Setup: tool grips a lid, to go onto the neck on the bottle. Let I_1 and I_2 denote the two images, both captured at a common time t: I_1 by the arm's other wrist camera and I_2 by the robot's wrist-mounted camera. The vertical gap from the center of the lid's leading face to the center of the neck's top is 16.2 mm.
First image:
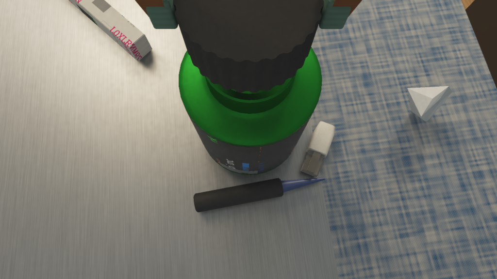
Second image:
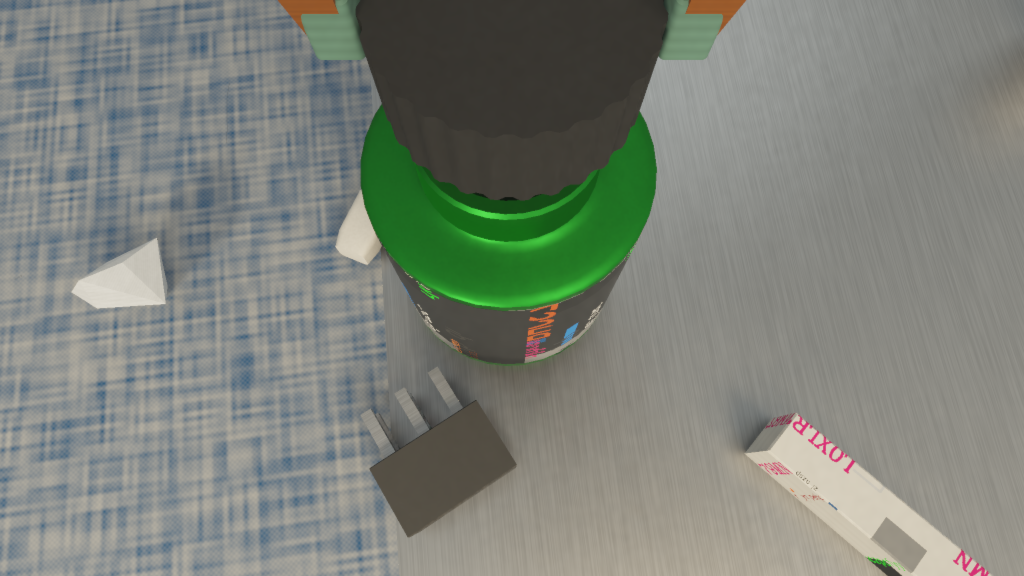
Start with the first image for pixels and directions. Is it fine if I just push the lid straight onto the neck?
No. Move the lid 0.8 mm right. Then push it straight on.
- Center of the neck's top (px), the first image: [250, 57]
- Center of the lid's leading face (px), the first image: [248, 35]
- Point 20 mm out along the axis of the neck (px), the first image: [250, 30]
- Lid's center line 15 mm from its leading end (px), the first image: [248, 10]
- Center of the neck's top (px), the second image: [508, 124]
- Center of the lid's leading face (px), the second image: [511, 81]
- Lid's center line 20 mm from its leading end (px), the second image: [511, 10]
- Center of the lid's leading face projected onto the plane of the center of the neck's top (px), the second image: [511, 125]
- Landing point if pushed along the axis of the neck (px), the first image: [248, 57]
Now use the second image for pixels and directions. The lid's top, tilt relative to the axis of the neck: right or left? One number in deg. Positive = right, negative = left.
0
